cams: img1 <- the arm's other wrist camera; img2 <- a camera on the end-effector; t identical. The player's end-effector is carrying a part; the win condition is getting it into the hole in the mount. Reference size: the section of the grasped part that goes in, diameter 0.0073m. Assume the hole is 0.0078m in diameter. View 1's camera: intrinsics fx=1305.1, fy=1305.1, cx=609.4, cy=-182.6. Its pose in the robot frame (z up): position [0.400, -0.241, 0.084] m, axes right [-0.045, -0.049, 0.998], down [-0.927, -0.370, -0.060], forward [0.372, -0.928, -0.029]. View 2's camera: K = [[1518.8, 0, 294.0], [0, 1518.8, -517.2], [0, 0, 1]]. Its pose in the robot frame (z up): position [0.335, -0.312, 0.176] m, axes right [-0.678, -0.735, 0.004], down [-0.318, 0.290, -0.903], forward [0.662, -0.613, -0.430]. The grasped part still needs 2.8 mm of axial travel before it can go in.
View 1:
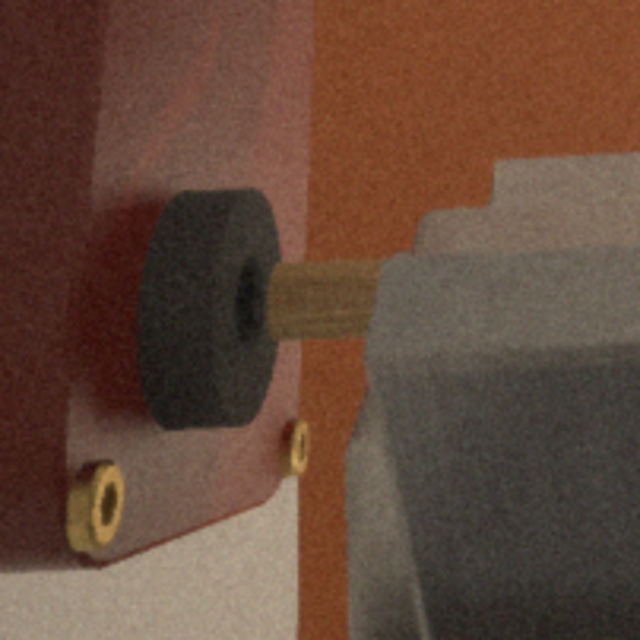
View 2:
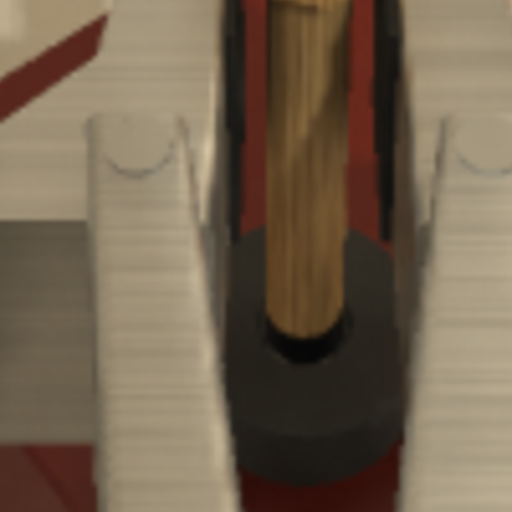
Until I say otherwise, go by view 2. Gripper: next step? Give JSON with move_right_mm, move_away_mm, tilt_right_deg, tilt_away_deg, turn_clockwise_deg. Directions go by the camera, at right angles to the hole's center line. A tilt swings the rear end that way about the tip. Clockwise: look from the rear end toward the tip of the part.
{"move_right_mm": 0.1, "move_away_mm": 0.0, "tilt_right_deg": 0, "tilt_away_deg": 0, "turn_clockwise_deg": 0}
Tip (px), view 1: x=278, y=301
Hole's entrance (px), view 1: x=250, y=303
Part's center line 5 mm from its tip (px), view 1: x=327, y=299
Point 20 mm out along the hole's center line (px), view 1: x=450, y=293
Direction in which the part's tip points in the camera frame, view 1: [-1.00, 0.05, 0.03]
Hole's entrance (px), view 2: x=304, y=320
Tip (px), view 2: x=303, y=300
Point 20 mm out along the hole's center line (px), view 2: x=305, y=171
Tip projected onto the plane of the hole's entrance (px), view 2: x=303, y=320
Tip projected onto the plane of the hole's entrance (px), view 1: x=250, y=303
